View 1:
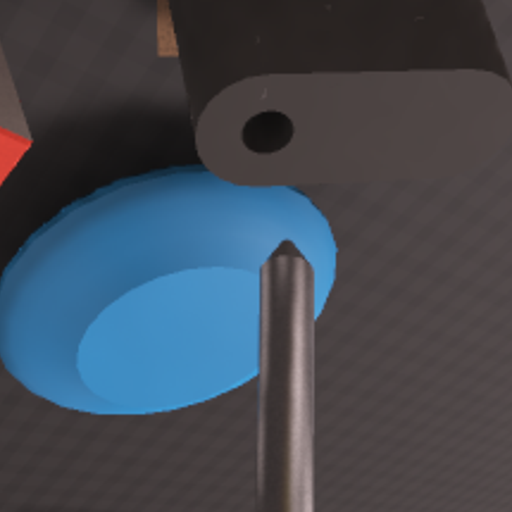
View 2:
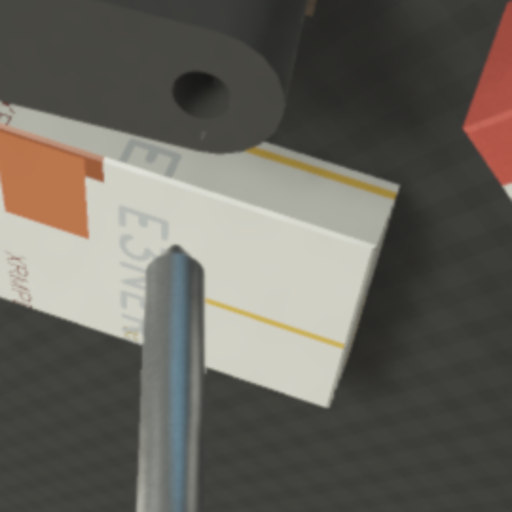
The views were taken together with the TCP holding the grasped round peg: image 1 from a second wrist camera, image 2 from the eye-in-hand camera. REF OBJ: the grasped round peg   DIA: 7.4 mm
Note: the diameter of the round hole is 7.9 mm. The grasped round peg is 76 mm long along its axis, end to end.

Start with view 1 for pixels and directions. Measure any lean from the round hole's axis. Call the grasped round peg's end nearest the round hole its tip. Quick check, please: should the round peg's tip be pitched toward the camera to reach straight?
No

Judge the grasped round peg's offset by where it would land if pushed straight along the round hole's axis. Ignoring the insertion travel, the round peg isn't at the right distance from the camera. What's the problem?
It's too close to the camera.

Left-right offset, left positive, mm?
0.9 mm

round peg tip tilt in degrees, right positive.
12

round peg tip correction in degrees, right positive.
-12
